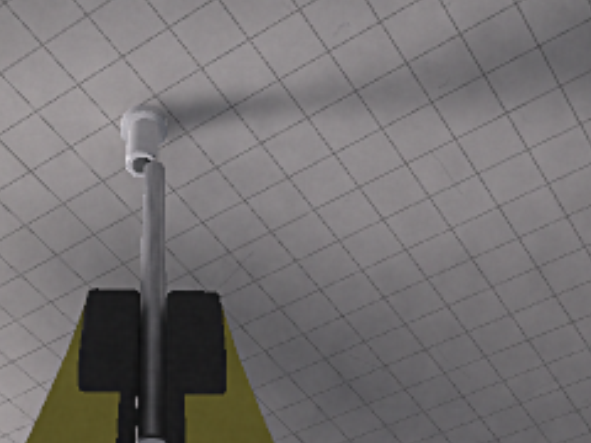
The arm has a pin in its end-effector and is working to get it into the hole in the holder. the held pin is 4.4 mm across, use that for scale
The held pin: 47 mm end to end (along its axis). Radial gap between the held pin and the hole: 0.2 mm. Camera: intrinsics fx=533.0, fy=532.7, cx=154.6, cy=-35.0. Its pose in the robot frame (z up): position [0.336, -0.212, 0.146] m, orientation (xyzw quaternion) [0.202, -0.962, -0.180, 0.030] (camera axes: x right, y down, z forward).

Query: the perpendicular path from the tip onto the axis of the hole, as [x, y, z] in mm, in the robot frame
[2.3, 1.5, 0.0]
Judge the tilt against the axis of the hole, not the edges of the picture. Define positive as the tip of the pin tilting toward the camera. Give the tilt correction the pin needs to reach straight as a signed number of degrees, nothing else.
-9
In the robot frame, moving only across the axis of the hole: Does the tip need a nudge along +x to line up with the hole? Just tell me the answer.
Yes
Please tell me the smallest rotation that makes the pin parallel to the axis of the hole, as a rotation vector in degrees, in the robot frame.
[8, 4, 0]
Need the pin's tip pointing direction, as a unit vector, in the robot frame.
[0.07, -0.15, -0.99]
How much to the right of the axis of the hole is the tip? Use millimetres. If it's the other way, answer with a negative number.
2.6
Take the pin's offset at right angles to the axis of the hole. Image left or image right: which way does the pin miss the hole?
Image right
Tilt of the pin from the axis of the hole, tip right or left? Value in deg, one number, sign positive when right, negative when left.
-1
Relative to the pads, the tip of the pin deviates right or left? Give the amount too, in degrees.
Left, 1°
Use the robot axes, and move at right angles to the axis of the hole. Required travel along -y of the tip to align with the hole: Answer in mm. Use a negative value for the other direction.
-1.5
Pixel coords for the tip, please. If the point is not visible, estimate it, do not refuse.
(154, 166)
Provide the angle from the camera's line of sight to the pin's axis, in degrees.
51°
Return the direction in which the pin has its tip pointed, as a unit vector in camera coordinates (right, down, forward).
[0.01, -0.51, 0.86]
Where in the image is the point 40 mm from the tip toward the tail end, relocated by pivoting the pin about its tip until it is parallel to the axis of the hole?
(150, 361)
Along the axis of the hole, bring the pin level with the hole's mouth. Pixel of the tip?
(154, 163)
